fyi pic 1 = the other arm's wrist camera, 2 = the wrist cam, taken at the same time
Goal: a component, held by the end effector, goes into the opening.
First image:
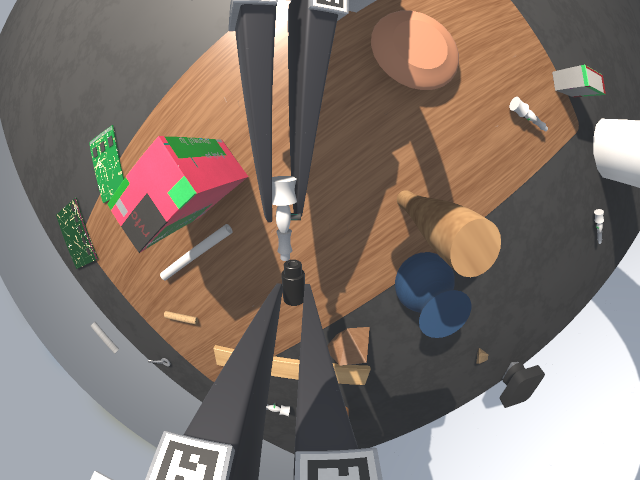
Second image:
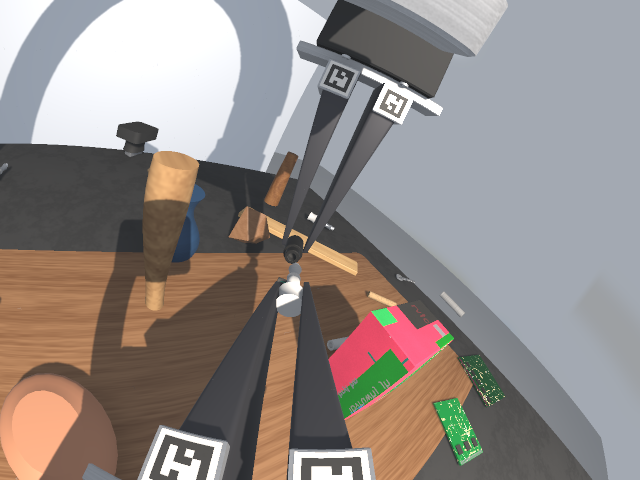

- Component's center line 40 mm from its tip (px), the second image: x=289, y=301
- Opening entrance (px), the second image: x=292, y=257
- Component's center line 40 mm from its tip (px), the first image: x=282, y=185
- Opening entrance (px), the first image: x=292, y=263
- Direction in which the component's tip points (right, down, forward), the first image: [-0.02, 0.89, 0.45]
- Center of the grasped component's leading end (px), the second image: x=295, y=266
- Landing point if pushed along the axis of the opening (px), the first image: x=285, y=258
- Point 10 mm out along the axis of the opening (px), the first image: x=292, y=246
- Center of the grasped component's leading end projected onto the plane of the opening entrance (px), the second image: x=295, y=266
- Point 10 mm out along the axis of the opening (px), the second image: x=290, y=264
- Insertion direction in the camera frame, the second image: [-0.01, -0.36, 0.93]
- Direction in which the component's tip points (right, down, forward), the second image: [-0.01, -0.36, 0.93]
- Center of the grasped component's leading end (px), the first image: x=285, y=258
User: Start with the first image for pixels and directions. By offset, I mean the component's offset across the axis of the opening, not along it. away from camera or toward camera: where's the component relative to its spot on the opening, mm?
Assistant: away from camera, 5 mm
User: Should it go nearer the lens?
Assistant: Yes
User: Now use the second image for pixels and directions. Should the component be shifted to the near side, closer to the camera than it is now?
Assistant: Yes
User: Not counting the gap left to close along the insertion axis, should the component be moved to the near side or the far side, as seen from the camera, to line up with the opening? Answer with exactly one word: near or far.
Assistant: near
